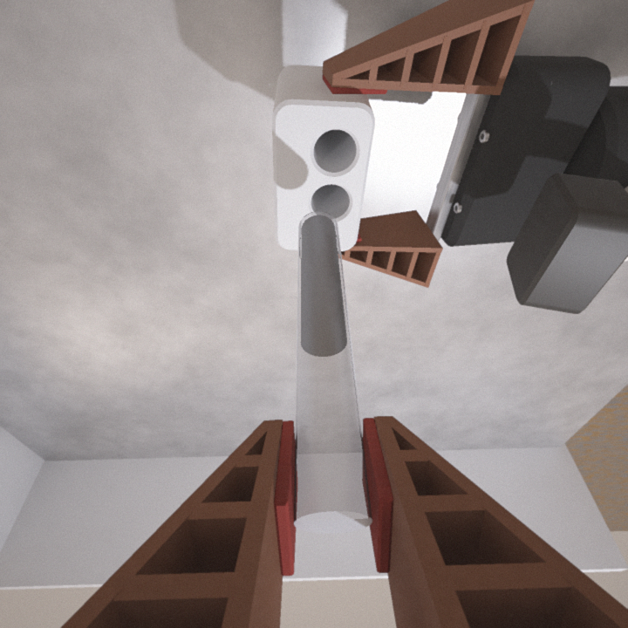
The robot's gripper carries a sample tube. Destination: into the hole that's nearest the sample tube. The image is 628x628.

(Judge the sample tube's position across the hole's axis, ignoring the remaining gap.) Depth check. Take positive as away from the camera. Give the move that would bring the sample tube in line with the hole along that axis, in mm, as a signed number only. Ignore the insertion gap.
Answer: +5
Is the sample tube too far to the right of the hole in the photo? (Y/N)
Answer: N
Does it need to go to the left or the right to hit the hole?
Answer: right
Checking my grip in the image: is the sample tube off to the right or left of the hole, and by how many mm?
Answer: Left, 6 mm
